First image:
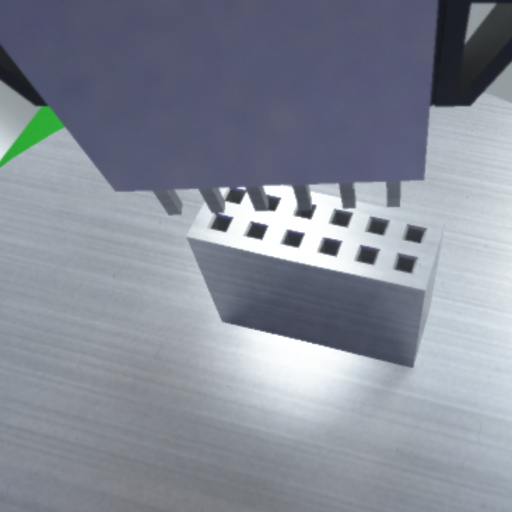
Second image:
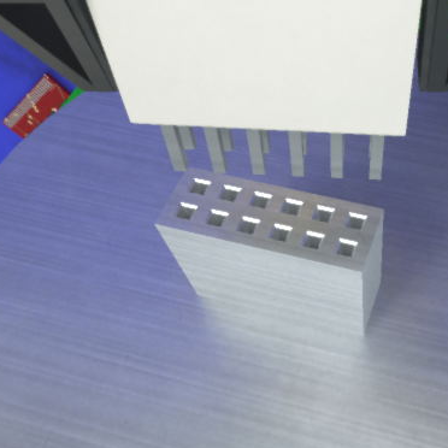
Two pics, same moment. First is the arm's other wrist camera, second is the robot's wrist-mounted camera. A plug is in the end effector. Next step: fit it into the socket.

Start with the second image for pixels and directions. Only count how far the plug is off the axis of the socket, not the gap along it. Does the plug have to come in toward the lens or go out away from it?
in
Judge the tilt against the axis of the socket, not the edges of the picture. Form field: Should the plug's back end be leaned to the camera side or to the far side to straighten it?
The back end should be leaned 9.7° to the camera side.
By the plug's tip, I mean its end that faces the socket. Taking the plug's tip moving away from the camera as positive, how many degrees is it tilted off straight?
-9.7°
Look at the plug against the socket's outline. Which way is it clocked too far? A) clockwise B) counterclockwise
B
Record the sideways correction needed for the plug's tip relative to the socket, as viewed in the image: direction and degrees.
Right, 5.6°
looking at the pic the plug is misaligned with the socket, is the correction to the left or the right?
to the left
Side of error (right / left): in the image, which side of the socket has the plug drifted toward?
Right
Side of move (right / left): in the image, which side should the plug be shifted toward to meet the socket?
Left
